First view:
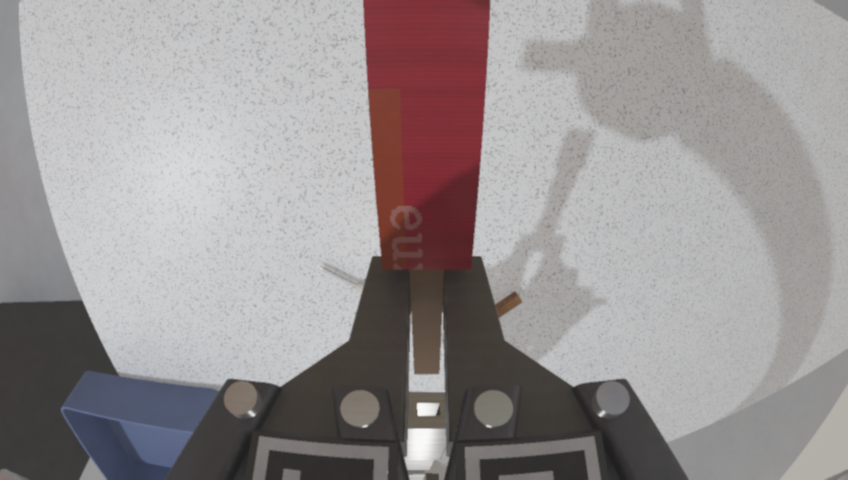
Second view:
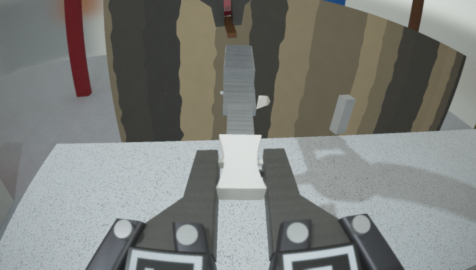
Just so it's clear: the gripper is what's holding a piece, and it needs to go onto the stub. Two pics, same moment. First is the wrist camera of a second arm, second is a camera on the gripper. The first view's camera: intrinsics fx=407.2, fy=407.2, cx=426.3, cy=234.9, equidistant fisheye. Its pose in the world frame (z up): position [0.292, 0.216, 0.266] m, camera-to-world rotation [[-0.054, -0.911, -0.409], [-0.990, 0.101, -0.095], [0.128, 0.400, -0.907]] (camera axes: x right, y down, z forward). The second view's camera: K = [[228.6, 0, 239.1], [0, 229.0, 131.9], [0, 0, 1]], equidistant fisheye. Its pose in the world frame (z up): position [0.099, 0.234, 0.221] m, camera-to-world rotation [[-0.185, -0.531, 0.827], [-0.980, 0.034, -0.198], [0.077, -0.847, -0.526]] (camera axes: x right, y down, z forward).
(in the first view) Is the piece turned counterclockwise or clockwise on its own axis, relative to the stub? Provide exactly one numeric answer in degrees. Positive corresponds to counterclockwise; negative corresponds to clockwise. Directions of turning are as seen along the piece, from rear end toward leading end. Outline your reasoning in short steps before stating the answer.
Across its leading end, its midline runs from (403, 409) to (454, 409)
Matched to the stub, that would run from (403, 407) to (454, 410)
So it's rolled about 3° clockwise
So: -3
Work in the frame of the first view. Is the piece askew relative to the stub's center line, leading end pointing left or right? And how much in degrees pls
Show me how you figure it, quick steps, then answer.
Leading end at (428, 409)
50 mm back along its center line: (410, 470)
If it were straight, that would be at (428, 471)
The difference has a component of 18.0 px left
At about 2.83 px/mm, that's 18.0 / 2.83 = 6.4 mm
Its rear end leans asin(6.4 / 50) = 7° that way, so its leading end points right
So: Right, 7°
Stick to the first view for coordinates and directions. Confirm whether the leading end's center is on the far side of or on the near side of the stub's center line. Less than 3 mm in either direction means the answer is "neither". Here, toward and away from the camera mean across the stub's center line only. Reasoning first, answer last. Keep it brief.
The first view: leading end at (428, 409), stub at (426, 370)
The second view: leading end at (238, 54), stub at (232, 35)
Let g be the gap along the axis, d the offset away from the first view's camera, and s the offset to the right in the first view
s ≈ 0.5 mm
In the first view it looks 10.2 mm out along the axis: 0.54 g - 0.84 d = 10.2
In the second view it looks 10.0 mm out along the axis: 0.4 g + 0.89 d + 0.21 s = 10.0
Solving: g = 21.3 mm, d = 1.5 mm
So: neither
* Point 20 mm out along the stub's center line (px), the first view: (426, 412)
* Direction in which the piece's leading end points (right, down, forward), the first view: [0.13, -0.78, -0.61]
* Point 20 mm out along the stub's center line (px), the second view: (236, 50)
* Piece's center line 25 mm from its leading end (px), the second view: (238, 82)
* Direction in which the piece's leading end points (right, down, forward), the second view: [-0.01, -0.73, 0.68]
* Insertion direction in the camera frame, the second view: [-0.14, -0.72, 0.68]
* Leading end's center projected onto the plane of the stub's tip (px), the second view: (233, 38)
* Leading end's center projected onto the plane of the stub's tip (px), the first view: (429, 364)
